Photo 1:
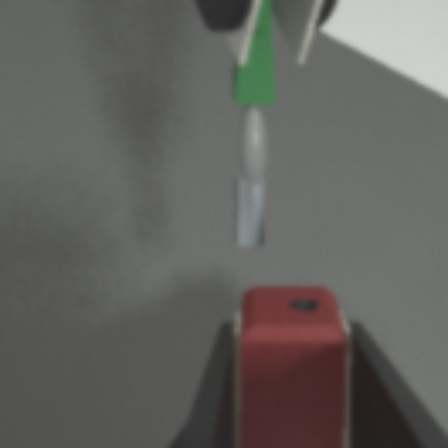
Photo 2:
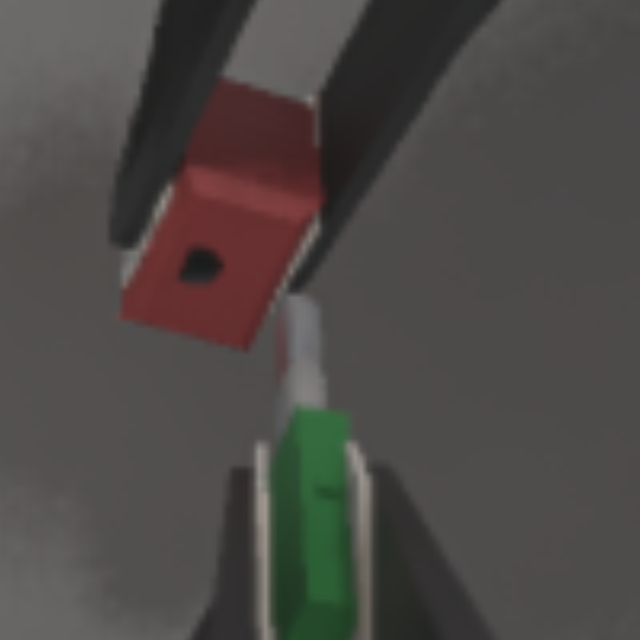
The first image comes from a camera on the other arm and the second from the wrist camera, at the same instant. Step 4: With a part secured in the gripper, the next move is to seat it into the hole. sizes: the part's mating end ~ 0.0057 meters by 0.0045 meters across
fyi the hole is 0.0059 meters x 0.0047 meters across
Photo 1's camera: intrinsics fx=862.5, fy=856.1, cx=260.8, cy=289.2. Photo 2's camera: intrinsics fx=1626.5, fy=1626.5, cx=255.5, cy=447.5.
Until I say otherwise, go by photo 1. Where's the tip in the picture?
(252, 242)
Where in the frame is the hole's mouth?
(306, 305)
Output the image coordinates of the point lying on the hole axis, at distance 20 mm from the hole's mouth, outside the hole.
(308, 186)
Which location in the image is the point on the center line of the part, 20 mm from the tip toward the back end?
(252, 110)
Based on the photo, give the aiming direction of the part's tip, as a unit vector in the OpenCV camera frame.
[0.00, 0.95, 0.31]
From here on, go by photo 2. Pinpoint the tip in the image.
(294, 314)
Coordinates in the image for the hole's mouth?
(197, 266)
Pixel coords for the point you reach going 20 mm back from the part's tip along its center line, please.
(301, 446)
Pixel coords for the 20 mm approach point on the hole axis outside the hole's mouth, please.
(196, 386)
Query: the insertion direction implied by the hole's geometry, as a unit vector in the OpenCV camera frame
[-0.02, -0.72, 0.70]
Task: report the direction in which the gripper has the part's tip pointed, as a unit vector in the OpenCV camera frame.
[-0.02, -0.72, 0.70]
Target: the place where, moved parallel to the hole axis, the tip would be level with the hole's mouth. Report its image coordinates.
(290, 240)
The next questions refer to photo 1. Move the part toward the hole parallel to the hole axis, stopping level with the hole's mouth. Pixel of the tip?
(253, 319)
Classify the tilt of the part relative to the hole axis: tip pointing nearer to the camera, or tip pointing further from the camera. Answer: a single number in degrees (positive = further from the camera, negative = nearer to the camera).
0
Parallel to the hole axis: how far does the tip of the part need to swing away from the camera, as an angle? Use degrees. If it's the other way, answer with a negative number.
0
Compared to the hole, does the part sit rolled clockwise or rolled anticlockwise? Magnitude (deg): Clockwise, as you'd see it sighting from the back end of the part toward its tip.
Can't tell exactly from this view: probably between 9° clockwise and 29° anticlockwise. A closer look or another angle would help.
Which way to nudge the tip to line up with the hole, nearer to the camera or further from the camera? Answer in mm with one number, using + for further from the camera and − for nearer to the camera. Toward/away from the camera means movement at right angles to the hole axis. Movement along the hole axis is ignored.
7.3
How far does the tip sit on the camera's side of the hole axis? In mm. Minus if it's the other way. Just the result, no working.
7.3
